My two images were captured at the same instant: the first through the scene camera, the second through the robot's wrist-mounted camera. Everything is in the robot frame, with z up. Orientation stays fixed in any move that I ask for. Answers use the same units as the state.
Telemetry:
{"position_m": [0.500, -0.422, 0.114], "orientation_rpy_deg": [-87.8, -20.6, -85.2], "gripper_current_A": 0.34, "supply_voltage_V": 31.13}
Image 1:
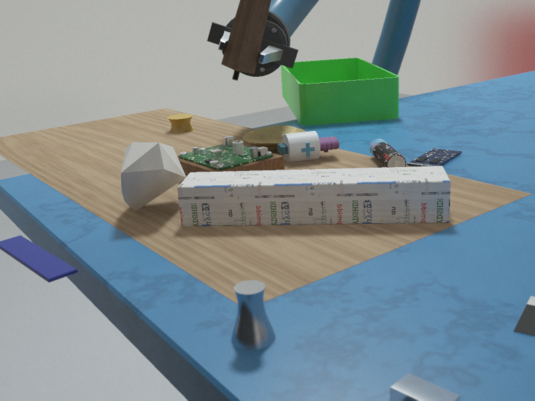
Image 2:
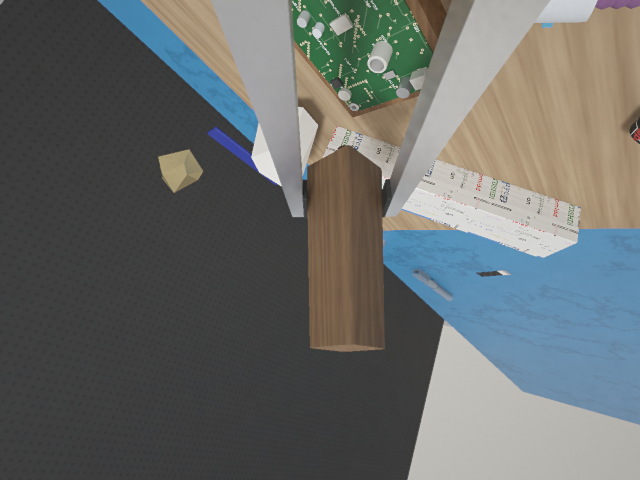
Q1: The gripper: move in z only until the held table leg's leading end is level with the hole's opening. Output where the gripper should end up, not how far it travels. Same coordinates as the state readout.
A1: [0.500, -0.422, 0.057]
